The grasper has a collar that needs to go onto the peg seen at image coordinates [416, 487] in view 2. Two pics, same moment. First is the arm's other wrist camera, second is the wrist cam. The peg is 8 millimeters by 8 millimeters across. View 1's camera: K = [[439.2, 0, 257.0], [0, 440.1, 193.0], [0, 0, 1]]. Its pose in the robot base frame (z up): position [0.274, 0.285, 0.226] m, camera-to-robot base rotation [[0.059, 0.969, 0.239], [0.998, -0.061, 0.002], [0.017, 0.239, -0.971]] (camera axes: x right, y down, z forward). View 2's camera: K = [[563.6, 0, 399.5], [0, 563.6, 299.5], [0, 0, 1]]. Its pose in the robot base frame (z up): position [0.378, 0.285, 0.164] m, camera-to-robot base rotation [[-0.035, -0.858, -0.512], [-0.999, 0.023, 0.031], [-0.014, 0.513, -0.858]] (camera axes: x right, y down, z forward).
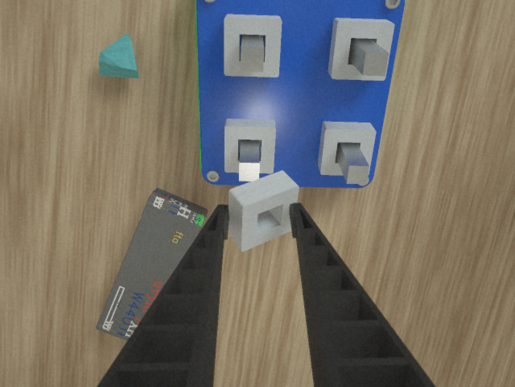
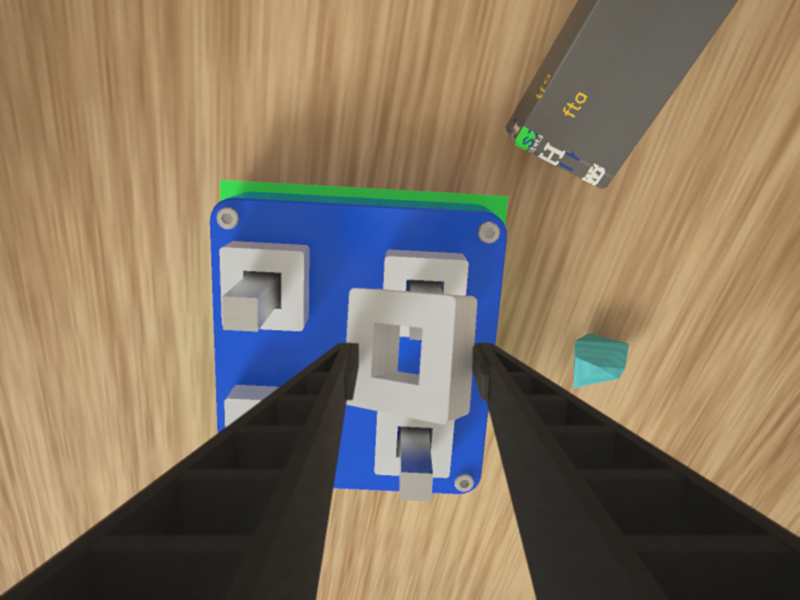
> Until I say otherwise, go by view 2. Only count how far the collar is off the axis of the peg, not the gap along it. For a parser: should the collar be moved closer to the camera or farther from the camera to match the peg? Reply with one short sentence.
It should be moved farther from the camera.

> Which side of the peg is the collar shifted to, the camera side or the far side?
The camera side, 45 mm.

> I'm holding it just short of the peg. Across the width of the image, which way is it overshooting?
To the right.

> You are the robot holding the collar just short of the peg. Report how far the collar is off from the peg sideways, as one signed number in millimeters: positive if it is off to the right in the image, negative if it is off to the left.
+3 mm

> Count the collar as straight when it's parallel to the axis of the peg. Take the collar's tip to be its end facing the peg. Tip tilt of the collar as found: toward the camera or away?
As found, the tip is tilted 18° away from the camera.

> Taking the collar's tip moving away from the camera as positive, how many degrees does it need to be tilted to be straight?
-18°

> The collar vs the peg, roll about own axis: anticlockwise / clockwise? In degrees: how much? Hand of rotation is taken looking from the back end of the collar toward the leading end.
3 degrees anticlockwise

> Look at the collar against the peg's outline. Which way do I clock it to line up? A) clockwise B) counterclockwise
A
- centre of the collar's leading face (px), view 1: [255, 202]
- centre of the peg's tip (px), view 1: [252, 60]
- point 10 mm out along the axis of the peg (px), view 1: [252, 67]
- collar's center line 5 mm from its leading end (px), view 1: [262, 211]
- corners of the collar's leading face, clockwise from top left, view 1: [228, 189], [283, 169], [278, 213], [228, 234]
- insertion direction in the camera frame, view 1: [-0.01, -0.48, 0.88]
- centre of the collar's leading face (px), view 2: [421, 349]
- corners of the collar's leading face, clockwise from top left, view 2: [377, 288], [478, 296], [469, 415], [370, 396]
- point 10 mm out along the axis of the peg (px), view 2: [417, 512]
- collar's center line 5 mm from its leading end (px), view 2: [408, 351]
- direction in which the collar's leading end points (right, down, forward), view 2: [0.51, 0.00, 0.86]
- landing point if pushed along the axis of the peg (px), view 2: [418, 316]
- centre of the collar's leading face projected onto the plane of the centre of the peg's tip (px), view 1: [255, 176]
